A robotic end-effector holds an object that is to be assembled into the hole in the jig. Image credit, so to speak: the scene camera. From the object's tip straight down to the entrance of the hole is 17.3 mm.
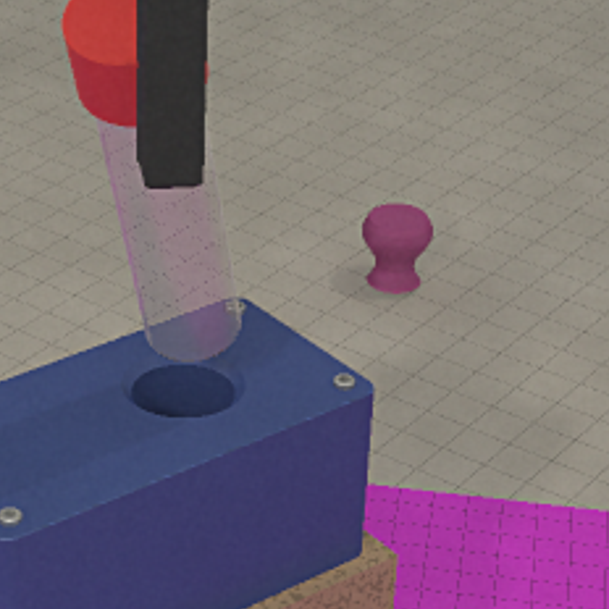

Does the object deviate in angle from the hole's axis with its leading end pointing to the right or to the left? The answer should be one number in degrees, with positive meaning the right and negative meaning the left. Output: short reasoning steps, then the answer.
Leading end at (193, 326)
50 mm back along its center line: (157, 153)
If it were straight, that would be at (198, 92)
The difference has a component of 38.6 px to the left
At about 5.54 px/mm, that's 38.6 / 5.54 = 7.0 mm
Its back end leans asin(7.0 / 50) = 8° that way, so its leading end points to the right
Final answer: 8
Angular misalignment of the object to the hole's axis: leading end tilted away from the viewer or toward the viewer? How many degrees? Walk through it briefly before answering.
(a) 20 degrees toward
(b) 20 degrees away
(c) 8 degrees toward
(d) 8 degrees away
If it were straight, the object would be seen about 59° from end-on
It's seen about 39° from end-on
Its back end leans 59 - 39 = 20° toward the viewer, so its leading end points away from the viewer
Final answer: b
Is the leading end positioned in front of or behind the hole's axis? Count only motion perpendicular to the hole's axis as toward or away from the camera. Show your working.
Leading end at (193, 326), hole at (183, 383)
Gap along the axis ≈ 17.3 mm
Pushed straight in, it lands at (191, 400)
Its miss has a component of 16.3 px toward the viewer
Scale that way ≈ 2.68 px/mm
Offset = 16.3 / 2.68 = 6.1 mm
Final answer: In front
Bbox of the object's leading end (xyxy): [150, 292, 236, 361]
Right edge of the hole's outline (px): (235, 384)
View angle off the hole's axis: 58 degrees
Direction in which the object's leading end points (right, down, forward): [0.16, 0.59, 0.80]
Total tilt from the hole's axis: 22 degrees
